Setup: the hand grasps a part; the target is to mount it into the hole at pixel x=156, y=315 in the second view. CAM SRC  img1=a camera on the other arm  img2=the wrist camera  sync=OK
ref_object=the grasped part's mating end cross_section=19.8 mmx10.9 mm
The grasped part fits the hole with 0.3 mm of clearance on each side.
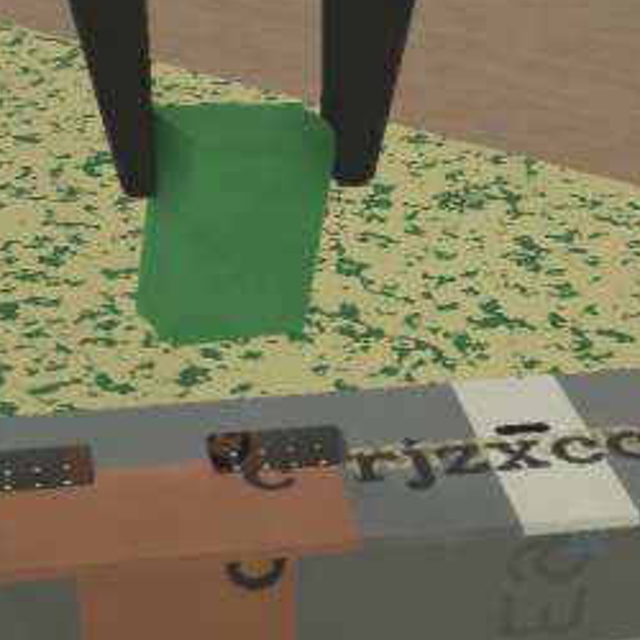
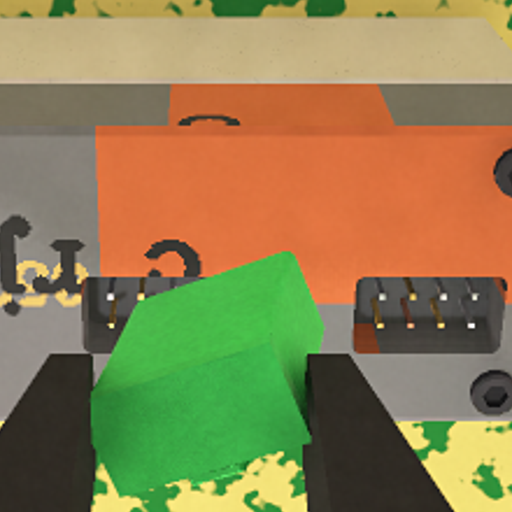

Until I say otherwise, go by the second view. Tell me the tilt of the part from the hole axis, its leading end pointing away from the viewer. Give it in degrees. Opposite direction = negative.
0
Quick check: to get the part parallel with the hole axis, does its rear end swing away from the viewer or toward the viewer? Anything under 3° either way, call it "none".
none
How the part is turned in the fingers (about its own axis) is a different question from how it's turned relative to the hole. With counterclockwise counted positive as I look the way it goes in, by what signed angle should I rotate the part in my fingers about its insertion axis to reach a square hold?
-23°
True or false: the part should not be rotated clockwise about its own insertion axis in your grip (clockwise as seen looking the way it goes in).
False
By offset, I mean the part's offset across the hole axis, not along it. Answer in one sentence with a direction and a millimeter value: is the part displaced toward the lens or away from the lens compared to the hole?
It is displaced 12 mm toward the lens.
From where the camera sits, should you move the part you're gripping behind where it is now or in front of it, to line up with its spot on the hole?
Behind
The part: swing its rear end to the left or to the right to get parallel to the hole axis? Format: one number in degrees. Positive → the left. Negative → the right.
-10
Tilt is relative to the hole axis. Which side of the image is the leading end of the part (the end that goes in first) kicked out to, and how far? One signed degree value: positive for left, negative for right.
-10°
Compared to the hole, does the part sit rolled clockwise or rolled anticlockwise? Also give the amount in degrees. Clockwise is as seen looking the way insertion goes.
23° anticlockwise
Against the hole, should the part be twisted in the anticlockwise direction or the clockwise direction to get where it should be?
clockwise
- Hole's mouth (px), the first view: (278, 449)
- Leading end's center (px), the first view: (219, 321)
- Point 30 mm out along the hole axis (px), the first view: (277, 253)
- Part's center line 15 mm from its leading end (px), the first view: (236, 208)
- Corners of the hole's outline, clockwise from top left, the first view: (204, 434), (339, 424), (354, 463), (213, 475)
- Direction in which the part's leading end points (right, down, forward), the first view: [-0.18, 0.79, 0.59]
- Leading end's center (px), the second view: (229, 316)
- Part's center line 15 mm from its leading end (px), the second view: (208, 375)
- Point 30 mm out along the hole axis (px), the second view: (149, 421)
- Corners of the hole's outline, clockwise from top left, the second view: (80, 276), (232, 276), (231, 354), (83, 354)
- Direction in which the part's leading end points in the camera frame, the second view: [0.17, -0.49, 0.86]
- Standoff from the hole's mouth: 27 mm
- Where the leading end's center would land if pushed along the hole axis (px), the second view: (225, 234)
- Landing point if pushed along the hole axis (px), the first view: (225, 497)
